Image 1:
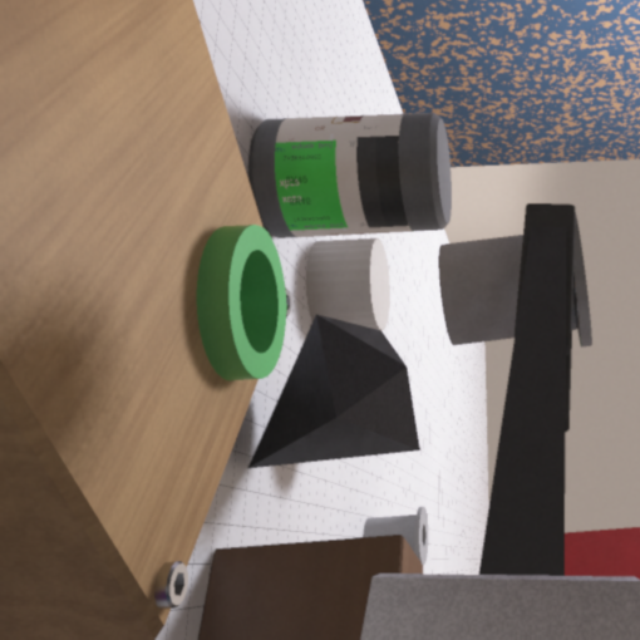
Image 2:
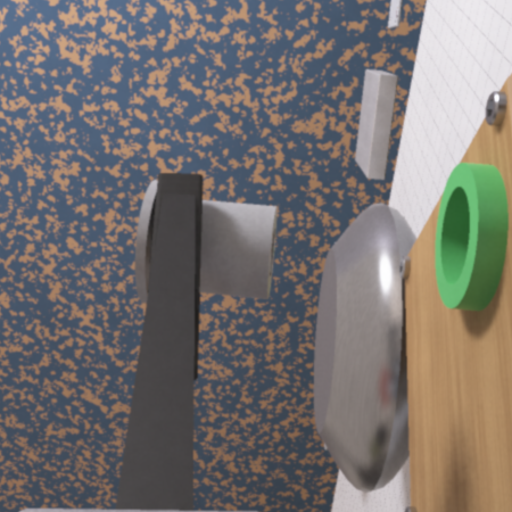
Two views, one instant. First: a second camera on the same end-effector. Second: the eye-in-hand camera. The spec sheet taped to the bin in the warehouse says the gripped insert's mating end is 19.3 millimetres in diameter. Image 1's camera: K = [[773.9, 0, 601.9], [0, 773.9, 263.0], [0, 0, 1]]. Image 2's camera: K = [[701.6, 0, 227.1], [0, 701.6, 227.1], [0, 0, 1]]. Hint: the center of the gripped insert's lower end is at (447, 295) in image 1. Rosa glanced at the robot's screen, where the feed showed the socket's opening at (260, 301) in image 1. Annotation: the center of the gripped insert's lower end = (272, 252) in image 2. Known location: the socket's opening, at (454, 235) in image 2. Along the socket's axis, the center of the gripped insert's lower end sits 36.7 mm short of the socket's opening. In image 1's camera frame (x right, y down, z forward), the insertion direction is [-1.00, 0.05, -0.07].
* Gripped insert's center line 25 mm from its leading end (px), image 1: (579, 278)
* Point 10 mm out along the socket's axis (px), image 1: (313, 298)
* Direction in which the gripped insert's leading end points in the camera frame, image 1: [-0.99, 0.12, -0.07]
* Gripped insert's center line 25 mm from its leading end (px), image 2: (154, 241)
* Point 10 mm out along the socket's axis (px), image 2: (405, 231)
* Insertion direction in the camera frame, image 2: [1.00, 0.08, -0.04]
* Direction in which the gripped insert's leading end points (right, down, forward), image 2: [0.99, 0.09, -0.11]
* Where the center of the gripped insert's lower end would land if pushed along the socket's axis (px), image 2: (451, 267)
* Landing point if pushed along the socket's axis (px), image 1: (247, 306)
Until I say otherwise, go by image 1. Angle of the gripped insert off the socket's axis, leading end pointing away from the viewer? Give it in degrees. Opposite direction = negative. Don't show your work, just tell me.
0
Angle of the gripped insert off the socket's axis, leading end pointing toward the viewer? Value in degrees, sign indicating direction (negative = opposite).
0
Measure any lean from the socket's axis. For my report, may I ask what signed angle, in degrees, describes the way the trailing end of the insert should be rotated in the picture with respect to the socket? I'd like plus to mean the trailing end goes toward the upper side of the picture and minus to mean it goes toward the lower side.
-4°
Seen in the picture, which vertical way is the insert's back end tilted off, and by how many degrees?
Up, 4°
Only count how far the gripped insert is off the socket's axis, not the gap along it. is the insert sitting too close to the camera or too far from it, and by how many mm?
too close to the camera, 6.6 mm
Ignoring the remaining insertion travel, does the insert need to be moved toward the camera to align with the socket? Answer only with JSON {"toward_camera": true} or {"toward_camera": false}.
{"toward_camera": false}
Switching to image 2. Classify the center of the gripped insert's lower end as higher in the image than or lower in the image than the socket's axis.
Lower
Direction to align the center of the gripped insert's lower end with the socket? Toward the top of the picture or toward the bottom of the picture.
Up
